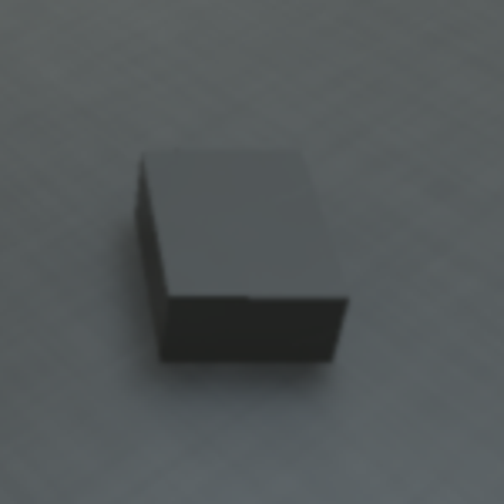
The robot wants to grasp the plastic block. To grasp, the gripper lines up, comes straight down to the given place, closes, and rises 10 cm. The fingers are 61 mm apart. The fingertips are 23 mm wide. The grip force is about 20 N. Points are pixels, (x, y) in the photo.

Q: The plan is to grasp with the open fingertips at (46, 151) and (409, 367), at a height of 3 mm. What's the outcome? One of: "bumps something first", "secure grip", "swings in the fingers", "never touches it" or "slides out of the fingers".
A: secure grip
